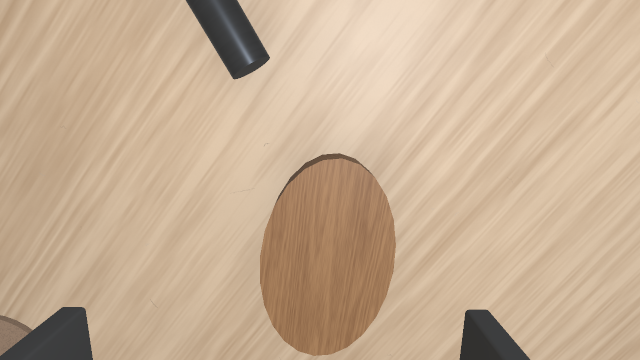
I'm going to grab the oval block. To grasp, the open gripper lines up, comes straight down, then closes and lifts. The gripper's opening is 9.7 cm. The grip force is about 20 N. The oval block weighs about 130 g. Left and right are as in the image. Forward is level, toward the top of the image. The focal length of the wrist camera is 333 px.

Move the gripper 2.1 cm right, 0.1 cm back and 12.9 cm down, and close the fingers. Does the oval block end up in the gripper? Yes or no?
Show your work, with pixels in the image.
Open fingertips: [256, 202] and [407, 203]
Their height above the table: 1.6 cm
Way in: clear.
The fingers overlap it by 0.8 cm from their tips.
Width at the pads: 7.6 cm
Once gripped, the pads press on it about 20° from head-on.
Weight: about 130 g
Center of mass: [326, 255], 3.8 cm horizontally from the middle of where it's gripped
The pads can hold that.
Answer: Yes

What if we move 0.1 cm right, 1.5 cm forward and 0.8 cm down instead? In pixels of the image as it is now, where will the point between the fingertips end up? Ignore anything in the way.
[281, 268]
